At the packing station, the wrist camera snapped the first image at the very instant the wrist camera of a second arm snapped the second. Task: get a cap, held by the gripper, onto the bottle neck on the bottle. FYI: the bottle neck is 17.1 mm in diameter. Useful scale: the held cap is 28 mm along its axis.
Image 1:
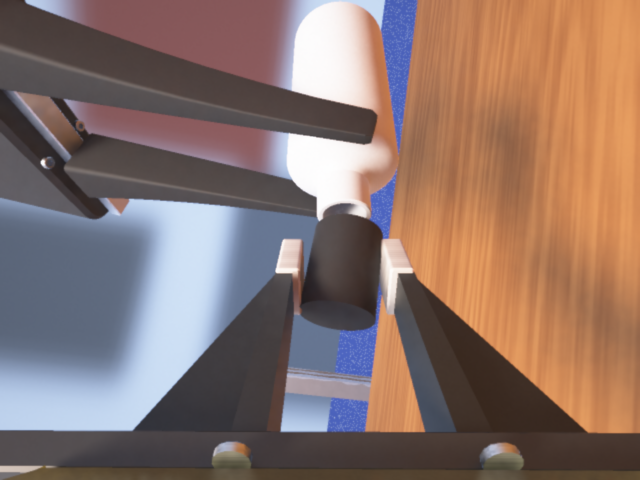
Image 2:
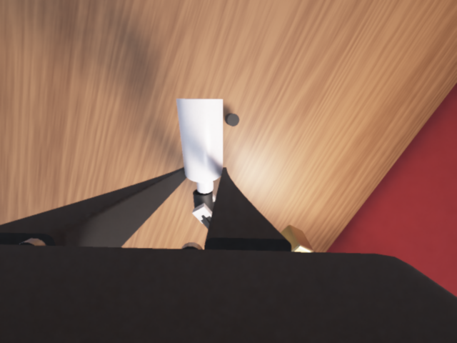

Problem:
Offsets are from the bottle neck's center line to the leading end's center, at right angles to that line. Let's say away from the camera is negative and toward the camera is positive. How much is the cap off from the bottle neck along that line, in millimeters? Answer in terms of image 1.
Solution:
-3.3 mm
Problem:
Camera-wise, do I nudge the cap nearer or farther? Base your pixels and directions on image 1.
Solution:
nearer
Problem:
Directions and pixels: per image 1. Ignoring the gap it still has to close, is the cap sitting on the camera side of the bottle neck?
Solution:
No
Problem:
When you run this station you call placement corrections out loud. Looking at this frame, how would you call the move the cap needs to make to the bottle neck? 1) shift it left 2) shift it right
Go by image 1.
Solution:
1
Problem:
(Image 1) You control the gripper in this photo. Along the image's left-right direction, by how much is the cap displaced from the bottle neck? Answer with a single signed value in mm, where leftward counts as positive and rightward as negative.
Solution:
-1.2 mm
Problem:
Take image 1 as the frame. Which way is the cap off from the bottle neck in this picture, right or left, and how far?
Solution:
Right, 1.2 mm
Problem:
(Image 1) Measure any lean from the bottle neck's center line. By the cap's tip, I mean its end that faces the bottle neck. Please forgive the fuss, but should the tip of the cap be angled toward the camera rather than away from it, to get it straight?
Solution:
Yes
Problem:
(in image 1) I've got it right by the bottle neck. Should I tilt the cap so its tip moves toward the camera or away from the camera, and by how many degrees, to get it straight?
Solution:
Tip toward the camera, 3°
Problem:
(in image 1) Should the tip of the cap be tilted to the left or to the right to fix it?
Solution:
The tip should be tilted to the left.
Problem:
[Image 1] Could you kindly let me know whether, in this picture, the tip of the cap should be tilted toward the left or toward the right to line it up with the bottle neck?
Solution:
The tip should be tilted toward the left.
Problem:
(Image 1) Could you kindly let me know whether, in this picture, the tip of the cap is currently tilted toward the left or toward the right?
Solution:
The tip is tilted toward the right.
